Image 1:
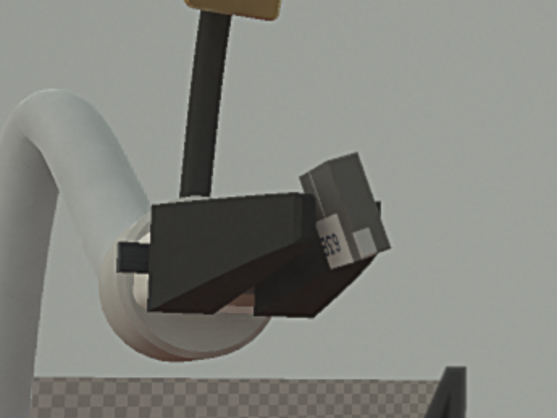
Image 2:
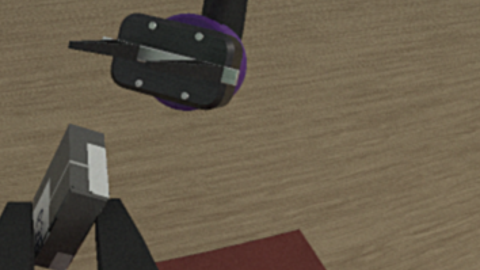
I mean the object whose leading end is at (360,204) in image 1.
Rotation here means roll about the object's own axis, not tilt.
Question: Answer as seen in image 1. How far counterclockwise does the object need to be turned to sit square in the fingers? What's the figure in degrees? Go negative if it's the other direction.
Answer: -22

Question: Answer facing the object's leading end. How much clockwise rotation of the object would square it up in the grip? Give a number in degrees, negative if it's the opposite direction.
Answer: 22

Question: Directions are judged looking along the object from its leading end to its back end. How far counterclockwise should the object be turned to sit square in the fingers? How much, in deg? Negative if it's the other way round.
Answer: -22

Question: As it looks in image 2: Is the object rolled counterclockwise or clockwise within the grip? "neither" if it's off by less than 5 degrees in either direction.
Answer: Clockwise
